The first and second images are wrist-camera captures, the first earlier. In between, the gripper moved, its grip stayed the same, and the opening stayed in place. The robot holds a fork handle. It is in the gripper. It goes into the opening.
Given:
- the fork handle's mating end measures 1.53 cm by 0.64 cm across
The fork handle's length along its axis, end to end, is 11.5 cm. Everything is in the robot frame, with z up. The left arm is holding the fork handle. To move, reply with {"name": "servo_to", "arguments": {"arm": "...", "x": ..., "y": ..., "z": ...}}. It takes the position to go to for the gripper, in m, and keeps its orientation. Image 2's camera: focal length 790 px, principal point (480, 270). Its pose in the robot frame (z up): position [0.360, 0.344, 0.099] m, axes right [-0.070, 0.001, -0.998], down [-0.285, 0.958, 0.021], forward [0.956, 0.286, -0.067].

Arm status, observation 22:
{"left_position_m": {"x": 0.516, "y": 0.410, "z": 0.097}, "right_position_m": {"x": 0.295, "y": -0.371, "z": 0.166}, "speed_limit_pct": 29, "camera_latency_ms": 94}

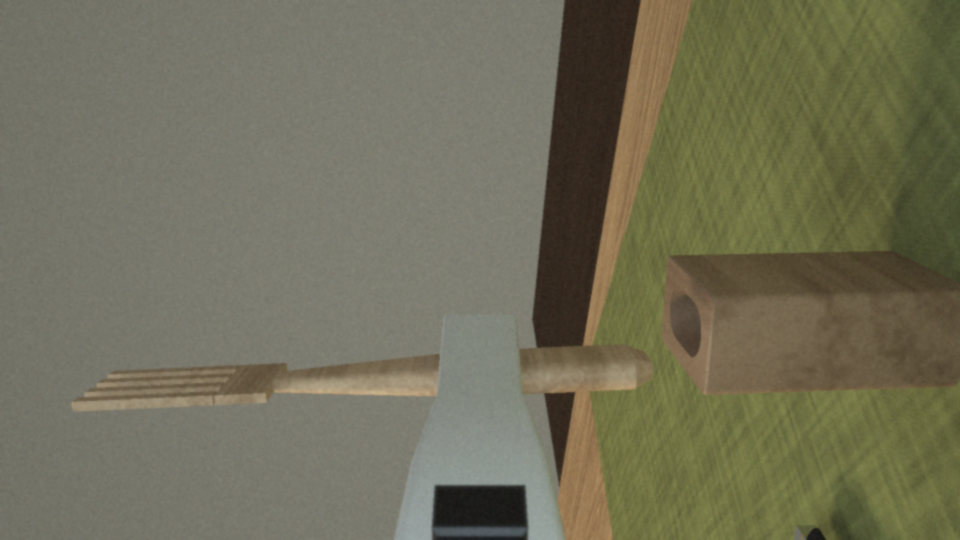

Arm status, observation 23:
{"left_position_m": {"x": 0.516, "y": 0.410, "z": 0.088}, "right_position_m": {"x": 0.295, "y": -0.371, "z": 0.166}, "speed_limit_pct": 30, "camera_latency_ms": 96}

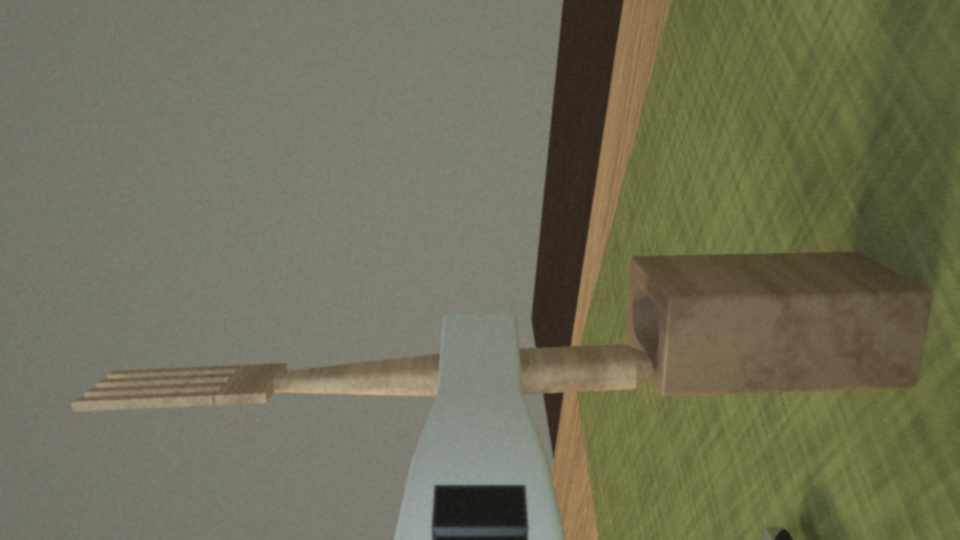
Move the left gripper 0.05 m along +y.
{"name": "servo_to", "arguments": {"arm": "left", "x": 0.516, "y": 0.460, "z": 0.088}}
